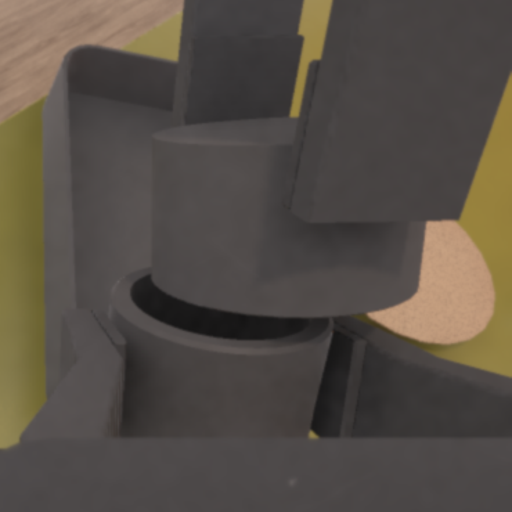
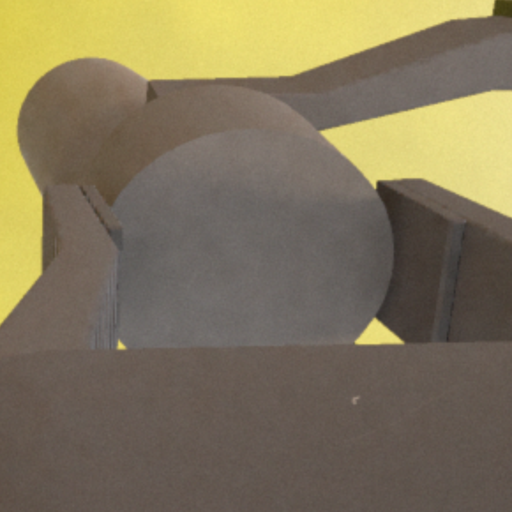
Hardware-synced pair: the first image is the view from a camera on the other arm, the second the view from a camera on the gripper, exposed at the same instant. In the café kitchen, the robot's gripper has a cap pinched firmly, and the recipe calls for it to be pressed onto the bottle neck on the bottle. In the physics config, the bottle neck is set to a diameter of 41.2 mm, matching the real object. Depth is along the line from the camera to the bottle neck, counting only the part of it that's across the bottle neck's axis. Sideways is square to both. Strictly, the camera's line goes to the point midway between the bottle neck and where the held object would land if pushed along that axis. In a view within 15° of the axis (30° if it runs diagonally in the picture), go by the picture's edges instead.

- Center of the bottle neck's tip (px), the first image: (217, 300)
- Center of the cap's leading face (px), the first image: (275, 277)
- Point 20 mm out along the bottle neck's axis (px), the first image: (234, 202)
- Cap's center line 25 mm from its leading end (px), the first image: (283, 147)
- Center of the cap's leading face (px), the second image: (206, 203)
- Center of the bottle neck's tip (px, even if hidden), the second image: (194, 247)
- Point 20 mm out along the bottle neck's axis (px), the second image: (228, 285)
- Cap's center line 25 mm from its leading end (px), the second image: (235, 258)
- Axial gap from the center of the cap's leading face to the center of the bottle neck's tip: 4.8 mm
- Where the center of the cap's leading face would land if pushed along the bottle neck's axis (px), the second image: (198, 196)
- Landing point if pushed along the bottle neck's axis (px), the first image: (271, 300)
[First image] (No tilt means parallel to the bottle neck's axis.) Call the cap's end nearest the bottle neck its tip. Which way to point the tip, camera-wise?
Away from the camera.
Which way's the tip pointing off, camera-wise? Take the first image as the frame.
Toward the camera.
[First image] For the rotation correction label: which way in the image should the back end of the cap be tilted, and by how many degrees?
Right, 7°
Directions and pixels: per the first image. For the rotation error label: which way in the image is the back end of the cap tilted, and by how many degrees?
Left, 7°
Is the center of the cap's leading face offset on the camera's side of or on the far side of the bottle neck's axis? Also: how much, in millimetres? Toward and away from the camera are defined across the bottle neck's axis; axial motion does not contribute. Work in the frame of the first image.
Far side, 4.6 mm
